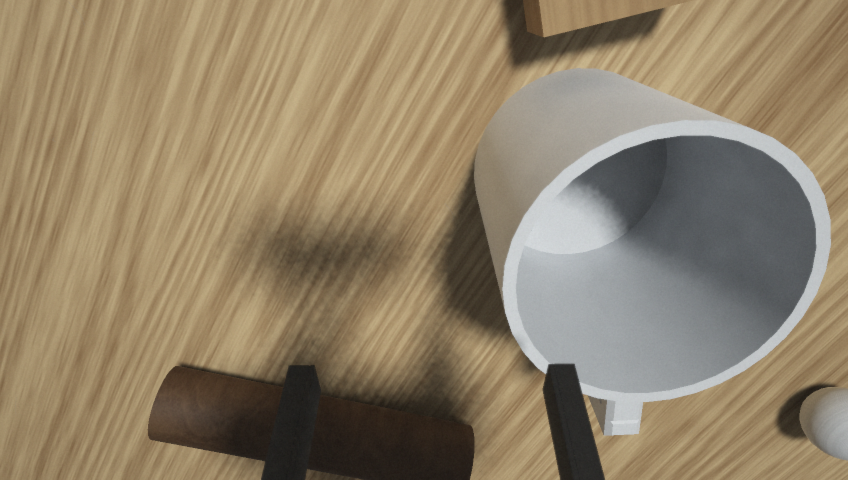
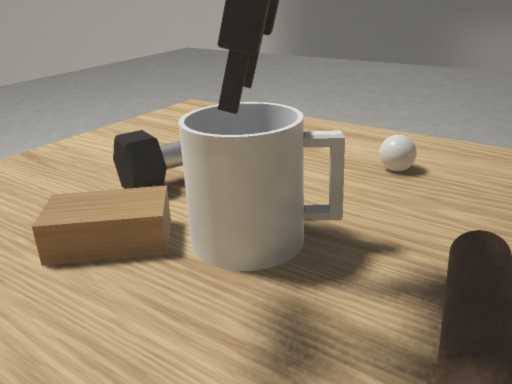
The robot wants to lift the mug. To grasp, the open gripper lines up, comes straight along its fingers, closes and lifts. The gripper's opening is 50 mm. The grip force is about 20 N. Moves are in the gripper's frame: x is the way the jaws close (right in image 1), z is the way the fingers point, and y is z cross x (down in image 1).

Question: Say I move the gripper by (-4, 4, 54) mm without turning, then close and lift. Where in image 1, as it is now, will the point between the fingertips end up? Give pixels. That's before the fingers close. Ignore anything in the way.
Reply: (418, 233)

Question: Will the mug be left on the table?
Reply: Yes

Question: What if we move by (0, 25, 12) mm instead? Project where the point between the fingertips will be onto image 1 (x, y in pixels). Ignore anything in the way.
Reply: (431, 395)

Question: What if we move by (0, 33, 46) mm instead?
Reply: (430, 316)
